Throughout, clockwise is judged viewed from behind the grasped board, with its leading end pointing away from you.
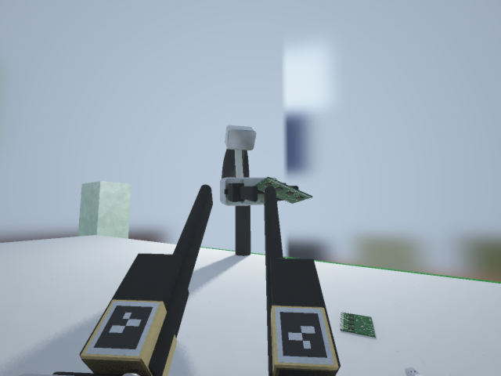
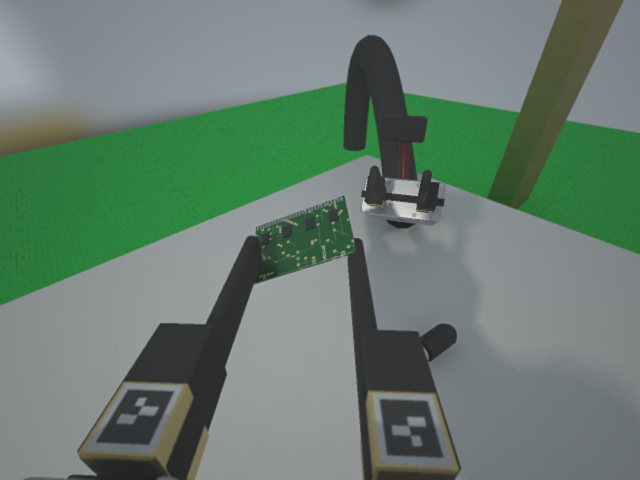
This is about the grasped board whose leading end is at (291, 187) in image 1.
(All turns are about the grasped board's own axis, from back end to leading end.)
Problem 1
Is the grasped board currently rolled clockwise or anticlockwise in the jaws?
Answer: Anticlockwise

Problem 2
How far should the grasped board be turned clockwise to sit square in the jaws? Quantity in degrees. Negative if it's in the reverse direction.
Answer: 21
